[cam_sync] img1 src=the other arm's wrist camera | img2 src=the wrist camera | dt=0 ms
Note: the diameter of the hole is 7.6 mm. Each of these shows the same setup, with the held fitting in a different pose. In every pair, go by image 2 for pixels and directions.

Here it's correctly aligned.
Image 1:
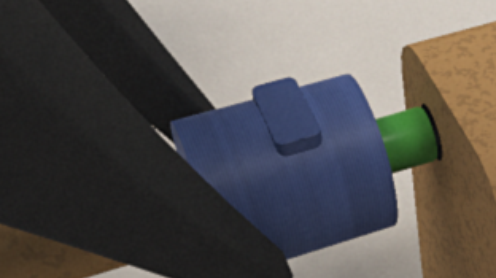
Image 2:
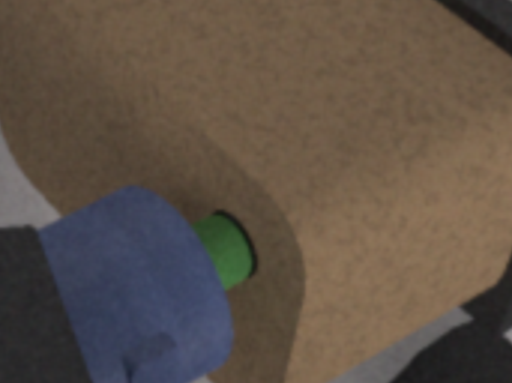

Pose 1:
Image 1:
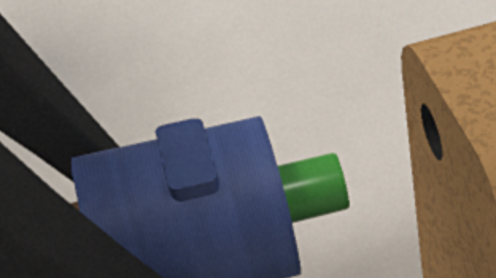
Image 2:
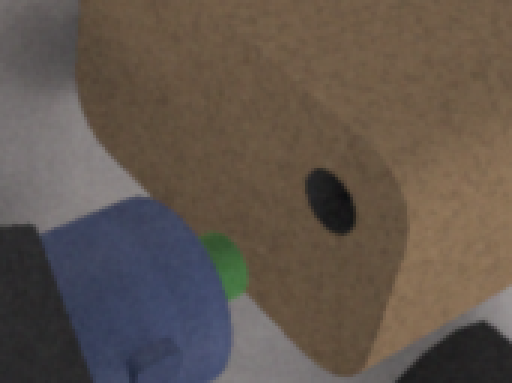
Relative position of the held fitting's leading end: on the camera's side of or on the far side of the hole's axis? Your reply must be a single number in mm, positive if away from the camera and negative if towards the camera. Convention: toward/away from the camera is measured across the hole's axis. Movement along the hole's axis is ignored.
2.9
